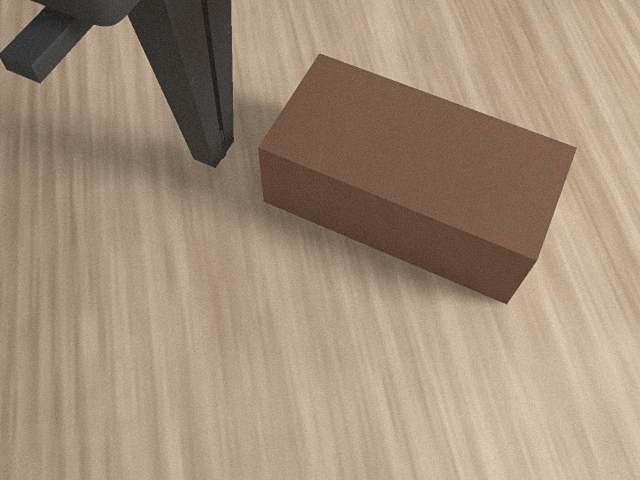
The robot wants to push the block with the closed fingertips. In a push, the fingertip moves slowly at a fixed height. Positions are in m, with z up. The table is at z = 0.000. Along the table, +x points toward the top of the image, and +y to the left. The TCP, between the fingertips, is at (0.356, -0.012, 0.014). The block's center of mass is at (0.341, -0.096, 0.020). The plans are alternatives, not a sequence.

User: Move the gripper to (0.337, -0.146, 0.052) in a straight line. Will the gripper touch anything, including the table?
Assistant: Yes

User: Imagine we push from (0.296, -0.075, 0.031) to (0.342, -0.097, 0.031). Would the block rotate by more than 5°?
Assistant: No.

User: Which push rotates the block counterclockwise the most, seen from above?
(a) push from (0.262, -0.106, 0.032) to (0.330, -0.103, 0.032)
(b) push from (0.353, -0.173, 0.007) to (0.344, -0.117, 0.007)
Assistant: (a)

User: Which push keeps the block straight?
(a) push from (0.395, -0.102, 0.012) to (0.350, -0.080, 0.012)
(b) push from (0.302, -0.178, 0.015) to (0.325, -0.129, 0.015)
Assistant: (b)

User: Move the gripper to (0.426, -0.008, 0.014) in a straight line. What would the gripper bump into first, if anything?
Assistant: Nothing

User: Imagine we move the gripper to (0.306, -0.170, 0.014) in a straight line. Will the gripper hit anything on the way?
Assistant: Yes.
